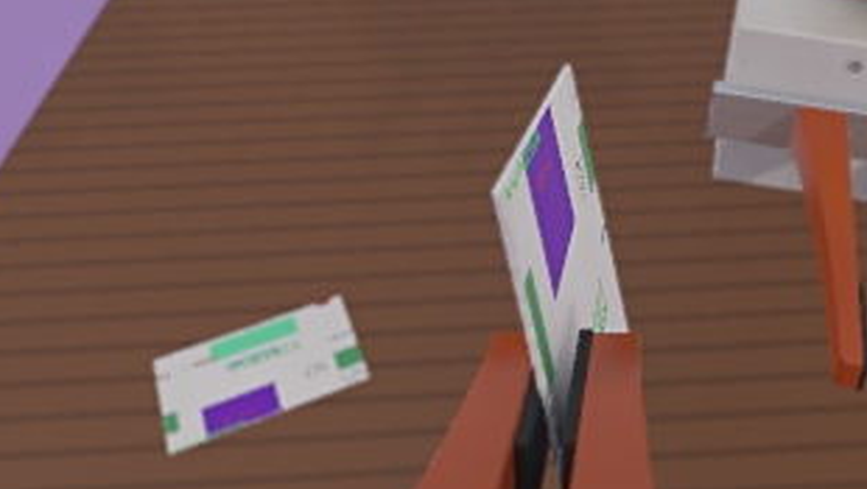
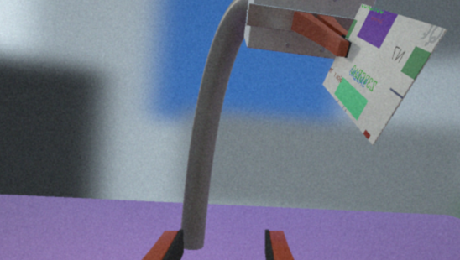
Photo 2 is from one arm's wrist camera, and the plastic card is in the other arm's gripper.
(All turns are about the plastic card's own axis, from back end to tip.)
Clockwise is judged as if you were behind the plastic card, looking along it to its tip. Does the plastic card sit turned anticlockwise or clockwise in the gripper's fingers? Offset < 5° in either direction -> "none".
anticlockwise
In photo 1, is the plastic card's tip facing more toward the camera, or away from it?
away
